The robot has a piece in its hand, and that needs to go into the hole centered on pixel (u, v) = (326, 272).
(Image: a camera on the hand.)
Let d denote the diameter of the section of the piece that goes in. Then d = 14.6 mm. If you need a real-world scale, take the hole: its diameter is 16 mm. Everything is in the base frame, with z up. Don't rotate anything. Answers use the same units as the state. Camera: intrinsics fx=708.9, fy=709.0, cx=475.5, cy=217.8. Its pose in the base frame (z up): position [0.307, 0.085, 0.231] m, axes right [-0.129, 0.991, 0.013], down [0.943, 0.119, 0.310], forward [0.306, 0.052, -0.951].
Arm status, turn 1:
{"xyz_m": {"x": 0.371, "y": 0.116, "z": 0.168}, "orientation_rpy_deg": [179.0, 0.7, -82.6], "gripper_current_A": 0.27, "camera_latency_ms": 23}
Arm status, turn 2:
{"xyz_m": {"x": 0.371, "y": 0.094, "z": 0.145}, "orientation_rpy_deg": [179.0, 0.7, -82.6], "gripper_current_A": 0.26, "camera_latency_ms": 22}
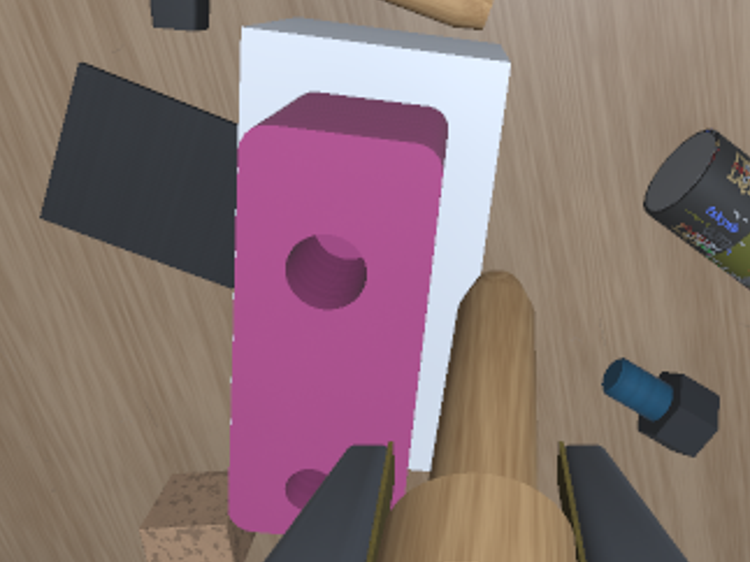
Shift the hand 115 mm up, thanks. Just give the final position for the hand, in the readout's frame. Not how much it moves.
{"x": 0.371, "y": 0.094, "z": 0.260}
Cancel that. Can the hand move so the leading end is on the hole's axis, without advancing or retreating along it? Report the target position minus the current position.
{"x": 0.000, "y": -0.034, "z": 0.000}
